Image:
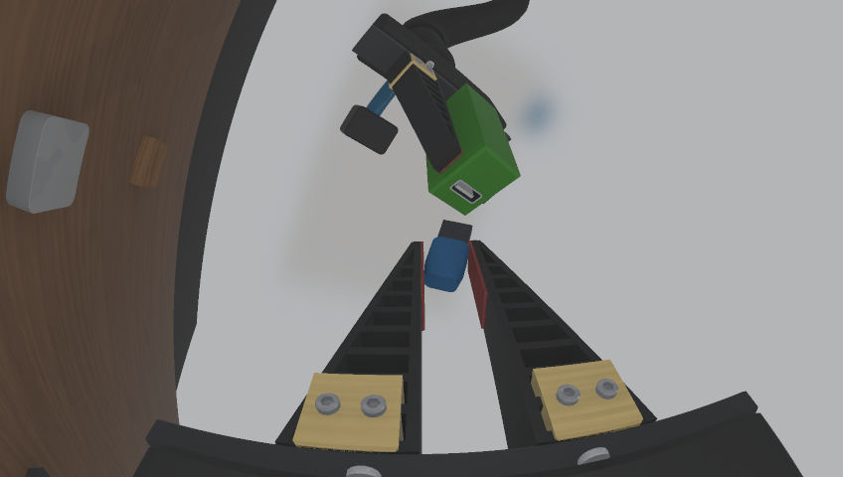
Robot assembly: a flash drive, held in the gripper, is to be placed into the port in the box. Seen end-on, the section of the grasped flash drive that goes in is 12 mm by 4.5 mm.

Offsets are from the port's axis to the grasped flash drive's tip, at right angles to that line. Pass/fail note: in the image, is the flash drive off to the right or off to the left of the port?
Off to the left
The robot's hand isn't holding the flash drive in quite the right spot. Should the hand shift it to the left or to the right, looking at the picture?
It should shift it to the right.
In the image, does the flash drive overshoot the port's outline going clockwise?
No.
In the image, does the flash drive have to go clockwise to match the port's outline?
Yes.
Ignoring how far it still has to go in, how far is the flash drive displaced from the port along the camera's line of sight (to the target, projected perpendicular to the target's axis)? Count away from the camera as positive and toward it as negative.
+8.5 mm
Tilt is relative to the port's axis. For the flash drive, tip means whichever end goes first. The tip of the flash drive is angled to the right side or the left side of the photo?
It is angled to the right side.
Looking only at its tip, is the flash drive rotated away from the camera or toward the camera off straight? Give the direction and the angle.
Away from the camera, 7°
